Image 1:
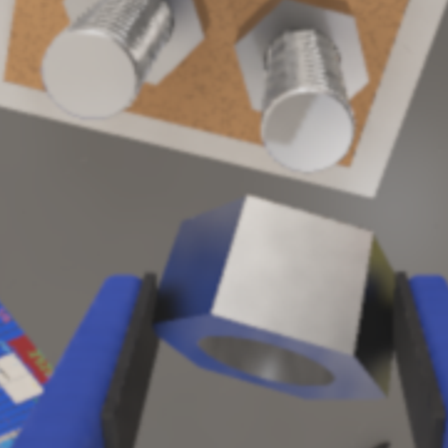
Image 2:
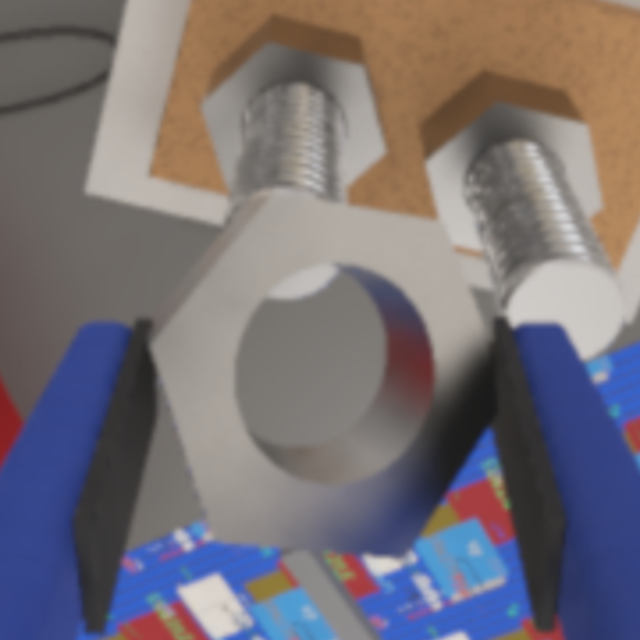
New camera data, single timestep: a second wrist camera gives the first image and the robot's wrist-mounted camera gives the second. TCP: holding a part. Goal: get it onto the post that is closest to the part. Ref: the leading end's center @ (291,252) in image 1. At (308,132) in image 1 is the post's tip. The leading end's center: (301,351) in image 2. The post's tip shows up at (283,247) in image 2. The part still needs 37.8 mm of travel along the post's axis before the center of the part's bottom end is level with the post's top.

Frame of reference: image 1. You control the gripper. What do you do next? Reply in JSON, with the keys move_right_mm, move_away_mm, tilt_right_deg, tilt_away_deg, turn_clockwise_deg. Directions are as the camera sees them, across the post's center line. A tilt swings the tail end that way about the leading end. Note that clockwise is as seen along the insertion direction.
{"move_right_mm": 4.9, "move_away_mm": -7.1, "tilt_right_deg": 15, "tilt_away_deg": -31, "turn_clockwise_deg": 0}

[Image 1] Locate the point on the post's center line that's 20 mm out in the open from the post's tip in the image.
(311,172)

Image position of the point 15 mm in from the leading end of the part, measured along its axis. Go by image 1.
(273,330)

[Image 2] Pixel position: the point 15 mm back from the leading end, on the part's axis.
(326,365)

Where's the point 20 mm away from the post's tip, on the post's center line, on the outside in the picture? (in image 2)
(277,316)

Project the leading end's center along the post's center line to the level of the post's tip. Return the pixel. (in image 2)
(308,211)

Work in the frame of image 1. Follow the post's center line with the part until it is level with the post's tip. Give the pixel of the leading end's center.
(289,159)
